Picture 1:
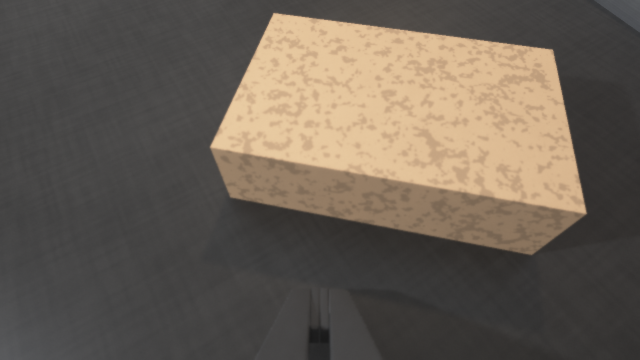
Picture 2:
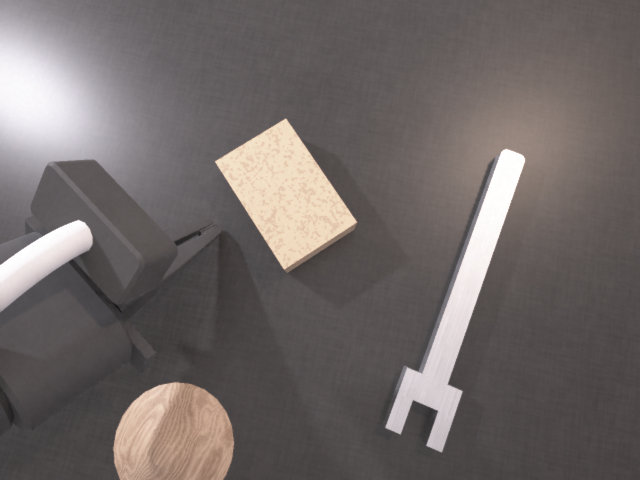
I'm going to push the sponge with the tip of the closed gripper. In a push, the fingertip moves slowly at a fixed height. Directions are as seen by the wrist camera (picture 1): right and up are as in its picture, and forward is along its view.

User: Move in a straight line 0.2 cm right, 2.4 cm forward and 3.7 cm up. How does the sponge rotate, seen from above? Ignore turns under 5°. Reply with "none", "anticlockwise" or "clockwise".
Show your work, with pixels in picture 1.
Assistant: The push goes from [320, 294] to [325, 153].
In picture 1, it goes mostly up.
The center of mass is at [391, 123]. Projected to the push's height, it's at [388, 135].
The push's line passes left of the center of mass.
Pushing up, left of the center of mass, turns it clockwise.
Answer: clockwise
